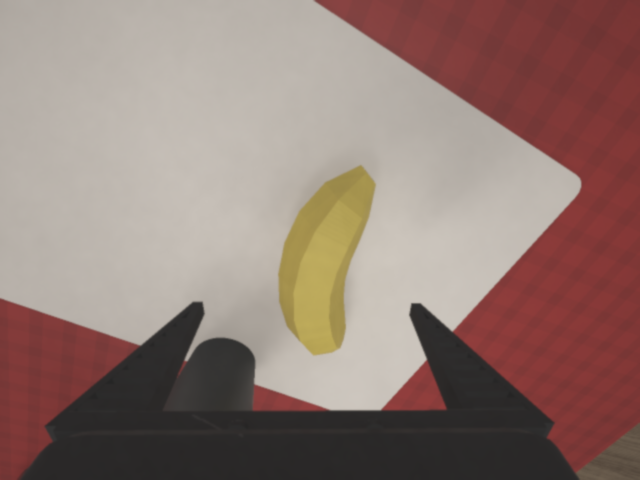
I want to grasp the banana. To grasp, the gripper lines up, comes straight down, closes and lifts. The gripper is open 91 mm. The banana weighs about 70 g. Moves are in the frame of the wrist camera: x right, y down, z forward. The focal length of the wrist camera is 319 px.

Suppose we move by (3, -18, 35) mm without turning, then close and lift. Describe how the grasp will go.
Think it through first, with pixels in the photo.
Open fingertips: (231, 261) and (397, 262)
Their height above the table: 7 mm
Way in: clear.
The fingers overlap it by 24 mm from their tips.
Width at the pads: 37 mm
Once gripped, the pads press on it about 5° from head-on.
Weight: about 70 g
Center of mass: (320, 276), 9 mm horizontally from the middle of where it's gripped
The pads can hold that.
Answer: It's held firmly, and lifts cleanly.

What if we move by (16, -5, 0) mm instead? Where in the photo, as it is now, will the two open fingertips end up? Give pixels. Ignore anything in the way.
(240, 295) and (445, 296)

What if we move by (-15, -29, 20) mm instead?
(189, 241) and (370, 243)
